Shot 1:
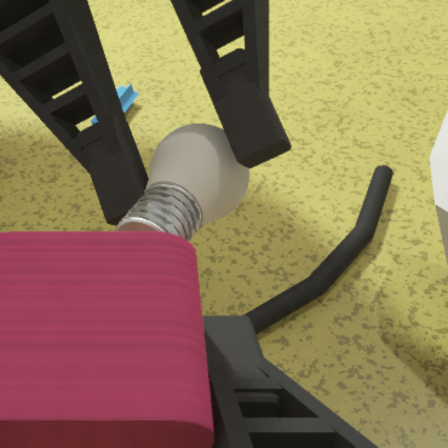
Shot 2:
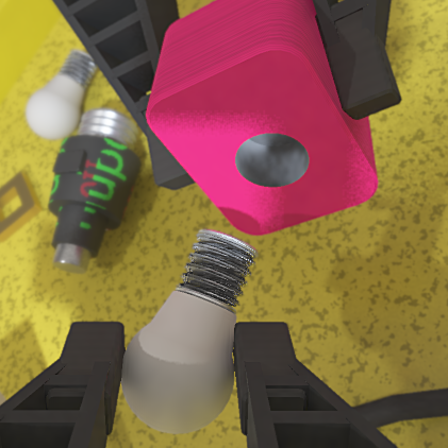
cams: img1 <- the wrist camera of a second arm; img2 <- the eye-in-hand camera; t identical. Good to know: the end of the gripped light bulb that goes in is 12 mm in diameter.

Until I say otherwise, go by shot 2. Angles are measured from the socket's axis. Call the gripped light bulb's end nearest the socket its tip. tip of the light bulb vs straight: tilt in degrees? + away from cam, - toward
-28°
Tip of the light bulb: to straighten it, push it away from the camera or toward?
Away
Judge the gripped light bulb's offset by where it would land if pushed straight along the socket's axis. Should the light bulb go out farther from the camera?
No
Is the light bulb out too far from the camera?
Yes
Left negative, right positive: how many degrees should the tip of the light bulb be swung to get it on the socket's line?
-17°
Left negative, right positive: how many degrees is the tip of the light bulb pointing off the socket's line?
17°
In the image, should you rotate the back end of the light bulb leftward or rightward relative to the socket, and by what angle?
Rightward, 17°
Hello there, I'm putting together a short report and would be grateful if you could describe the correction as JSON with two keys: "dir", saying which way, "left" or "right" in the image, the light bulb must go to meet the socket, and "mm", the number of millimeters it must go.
{"dir": "right", "mm": 6.9}
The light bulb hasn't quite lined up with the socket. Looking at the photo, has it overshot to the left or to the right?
It has overshot to the left.
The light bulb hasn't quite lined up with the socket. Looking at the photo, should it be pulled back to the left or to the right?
It should be pulled back to the right.
